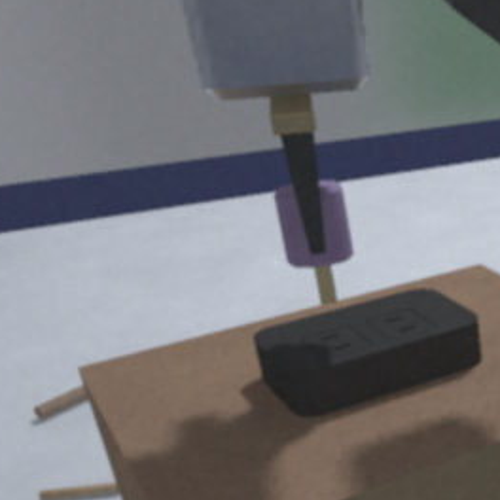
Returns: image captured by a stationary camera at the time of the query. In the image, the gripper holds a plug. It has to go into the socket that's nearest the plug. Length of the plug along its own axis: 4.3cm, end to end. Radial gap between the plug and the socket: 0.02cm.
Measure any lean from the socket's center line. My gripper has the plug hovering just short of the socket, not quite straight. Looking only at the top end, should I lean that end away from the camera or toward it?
Toward the camera.
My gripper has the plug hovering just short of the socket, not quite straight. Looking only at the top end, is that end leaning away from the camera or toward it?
Away from the camera.
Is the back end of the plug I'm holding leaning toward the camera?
No.
